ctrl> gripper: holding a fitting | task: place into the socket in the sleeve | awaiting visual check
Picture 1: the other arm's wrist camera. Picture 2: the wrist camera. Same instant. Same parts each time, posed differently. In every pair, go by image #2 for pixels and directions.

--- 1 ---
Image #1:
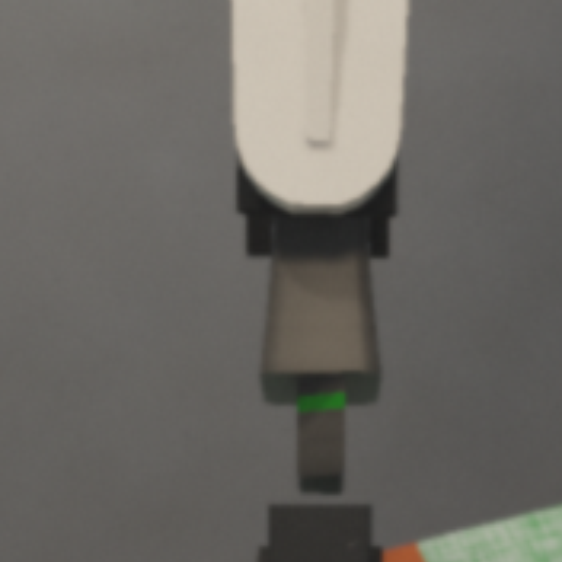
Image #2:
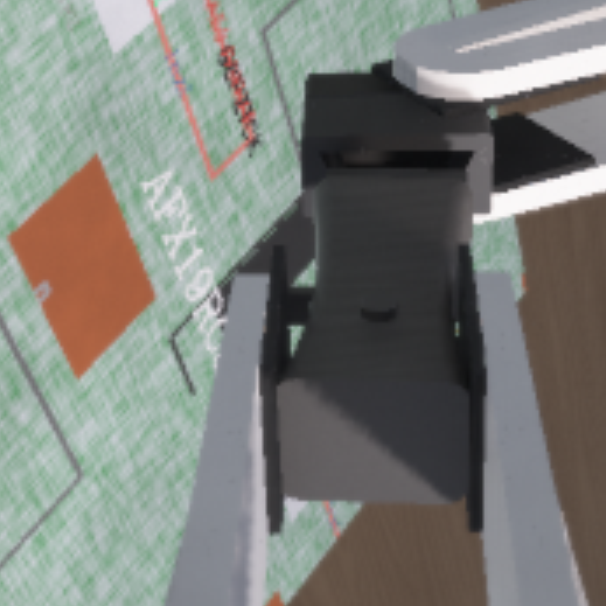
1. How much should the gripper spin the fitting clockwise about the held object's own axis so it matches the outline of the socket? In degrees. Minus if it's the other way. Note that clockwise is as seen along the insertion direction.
0

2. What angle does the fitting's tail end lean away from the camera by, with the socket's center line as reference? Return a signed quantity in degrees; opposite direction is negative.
0
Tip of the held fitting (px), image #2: (397, 187)

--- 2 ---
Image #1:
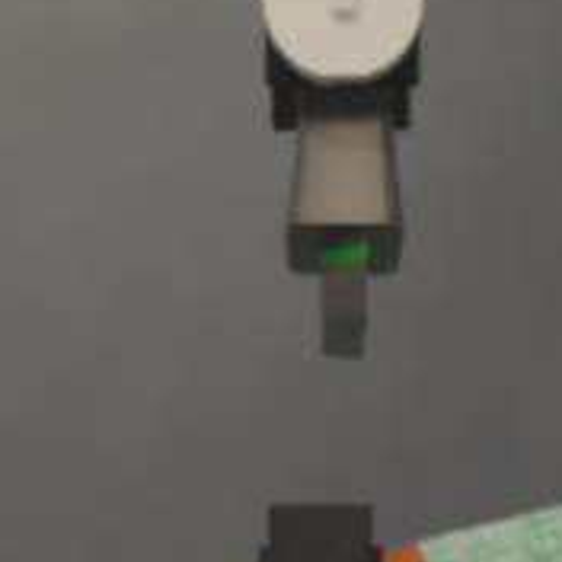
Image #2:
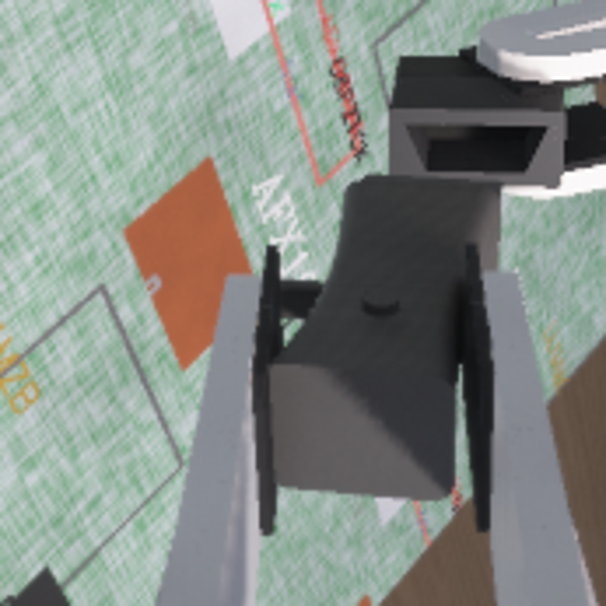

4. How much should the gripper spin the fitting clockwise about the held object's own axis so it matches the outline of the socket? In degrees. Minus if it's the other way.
0

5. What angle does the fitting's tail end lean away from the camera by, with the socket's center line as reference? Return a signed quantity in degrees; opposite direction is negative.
0
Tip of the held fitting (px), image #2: (434, 196)
